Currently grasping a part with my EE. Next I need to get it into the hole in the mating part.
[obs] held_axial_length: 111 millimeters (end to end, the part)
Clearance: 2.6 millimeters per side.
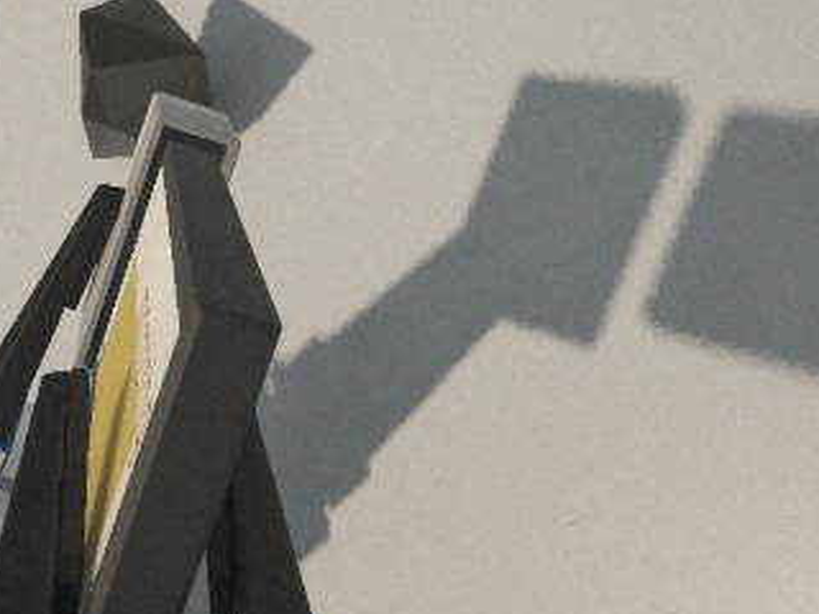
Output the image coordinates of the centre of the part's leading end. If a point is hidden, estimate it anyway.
(153, 261)
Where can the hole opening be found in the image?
(156, 257)
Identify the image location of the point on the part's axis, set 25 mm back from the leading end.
(154, 297)
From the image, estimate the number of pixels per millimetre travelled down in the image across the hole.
4.8
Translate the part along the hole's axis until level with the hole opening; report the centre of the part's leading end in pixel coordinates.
(152, 246)
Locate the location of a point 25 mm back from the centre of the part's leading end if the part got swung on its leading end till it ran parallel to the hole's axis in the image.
(154, 297)
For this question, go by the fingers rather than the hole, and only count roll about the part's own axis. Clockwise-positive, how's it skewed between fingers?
+19°
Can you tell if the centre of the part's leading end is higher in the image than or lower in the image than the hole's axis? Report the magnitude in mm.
2.3 mm higher
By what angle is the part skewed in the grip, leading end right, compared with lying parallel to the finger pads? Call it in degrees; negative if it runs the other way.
0
